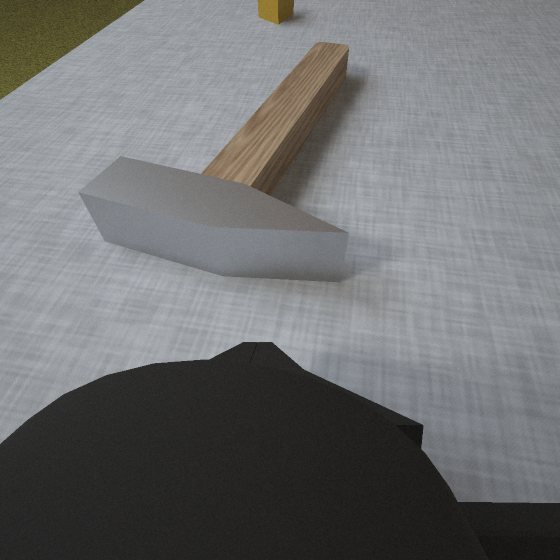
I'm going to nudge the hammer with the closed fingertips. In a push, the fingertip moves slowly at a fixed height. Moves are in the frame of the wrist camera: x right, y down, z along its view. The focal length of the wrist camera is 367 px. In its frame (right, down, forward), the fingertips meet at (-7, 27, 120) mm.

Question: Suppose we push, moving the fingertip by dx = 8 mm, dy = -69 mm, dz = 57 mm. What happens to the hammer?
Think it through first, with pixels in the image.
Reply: The push goes from (258, 361) to (283, 192).
In the image, it goes mostly up.
The center of mass is at (209, 206). Projected to the push's height, it's at (206, 192).
The push's line passes right of the center of mass.
Pushing up, right of the center of mass, turns it counterclockwise.
Answer: It slides, and turns counterclockwise by about 30° (seen from above).
